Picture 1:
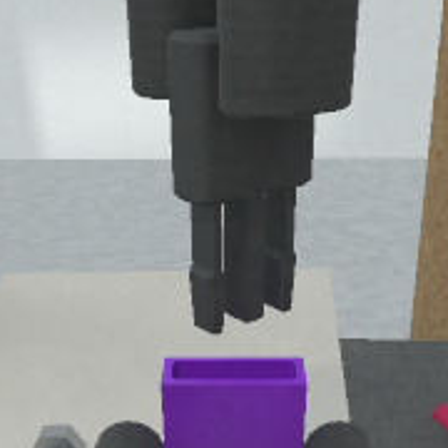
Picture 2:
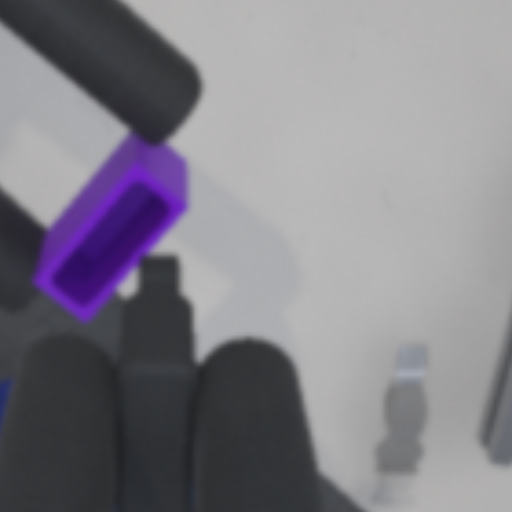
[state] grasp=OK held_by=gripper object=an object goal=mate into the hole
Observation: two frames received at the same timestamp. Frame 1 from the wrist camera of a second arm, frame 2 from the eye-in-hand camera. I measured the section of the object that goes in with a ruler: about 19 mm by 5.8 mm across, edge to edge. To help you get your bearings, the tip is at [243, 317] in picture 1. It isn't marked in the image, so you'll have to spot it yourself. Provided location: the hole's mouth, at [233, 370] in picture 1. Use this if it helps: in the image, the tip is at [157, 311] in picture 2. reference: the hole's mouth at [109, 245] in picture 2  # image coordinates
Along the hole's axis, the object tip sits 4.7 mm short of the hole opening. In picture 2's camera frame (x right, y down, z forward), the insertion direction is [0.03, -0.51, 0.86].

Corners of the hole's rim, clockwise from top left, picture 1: [172, 360], [295, 360], [297, 379], [170, 379]
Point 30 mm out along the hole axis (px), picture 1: [233, 175]
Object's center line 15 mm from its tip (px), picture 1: [244, 227]
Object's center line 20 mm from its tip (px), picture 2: [156, 372]
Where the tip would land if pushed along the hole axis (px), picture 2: [158, 299]
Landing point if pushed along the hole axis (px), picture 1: [243, 342]

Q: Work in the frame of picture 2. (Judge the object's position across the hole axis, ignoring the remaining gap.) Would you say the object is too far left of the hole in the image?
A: No

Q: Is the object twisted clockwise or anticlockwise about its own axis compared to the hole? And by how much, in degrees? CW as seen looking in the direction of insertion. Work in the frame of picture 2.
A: 40 degrees anticlockwise

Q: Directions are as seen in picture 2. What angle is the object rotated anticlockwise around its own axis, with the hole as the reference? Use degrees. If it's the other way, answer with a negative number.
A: 40

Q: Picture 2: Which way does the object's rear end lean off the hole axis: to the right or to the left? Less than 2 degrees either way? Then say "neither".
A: neither

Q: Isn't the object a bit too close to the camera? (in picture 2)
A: No

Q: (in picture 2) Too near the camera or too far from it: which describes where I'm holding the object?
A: Too far from it.
